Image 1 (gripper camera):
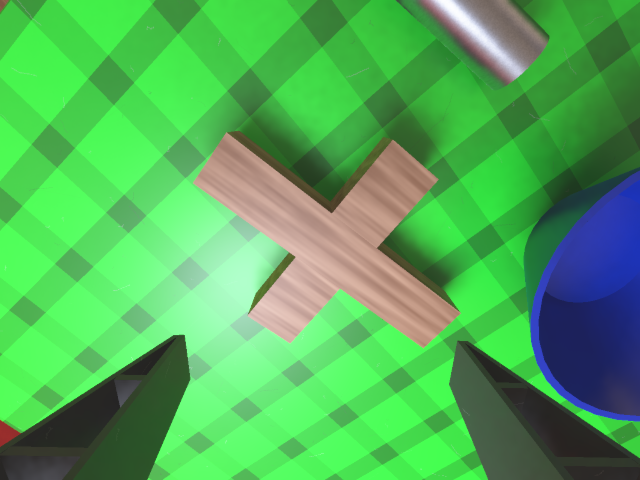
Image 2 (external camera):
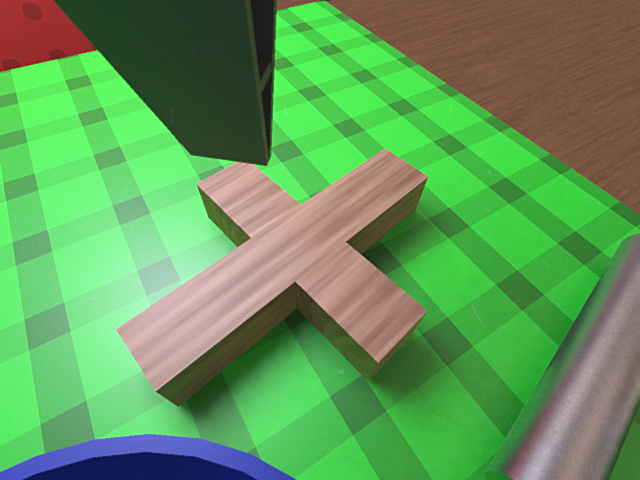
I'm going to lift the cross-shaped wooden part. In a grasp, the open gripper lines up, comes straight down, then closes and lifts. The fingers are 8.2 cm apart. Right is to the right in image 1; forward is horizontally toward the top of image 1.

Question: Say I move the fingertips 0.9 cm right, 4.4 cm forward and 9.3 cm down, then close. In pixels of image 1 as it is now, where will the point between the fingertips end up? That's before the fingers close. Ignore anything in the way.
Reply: (337, 173)

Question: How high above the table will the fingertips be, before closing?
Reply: 0.9 cm

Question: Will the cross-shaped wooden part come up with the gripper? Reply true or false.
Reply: false

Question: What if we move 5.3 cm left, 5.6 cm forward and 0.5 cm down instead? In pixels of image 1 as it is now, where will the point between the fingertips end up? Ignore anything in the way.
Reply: (123, 176)

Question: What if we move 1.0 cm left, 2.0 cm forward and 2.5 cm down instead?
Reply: (294, 268)

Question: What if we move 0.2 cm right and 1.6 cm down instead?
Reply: (326, 330)

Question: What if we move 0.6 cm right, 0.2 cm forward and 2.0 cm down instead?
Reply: (337, 318)

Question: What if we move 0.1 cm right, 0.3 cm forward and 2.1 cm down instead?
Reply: (323, 315)

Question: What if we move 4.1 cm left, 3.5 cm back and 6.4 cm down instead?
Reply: (242, 332)

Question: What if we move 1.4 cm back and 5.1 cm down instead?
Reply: (320, 311)
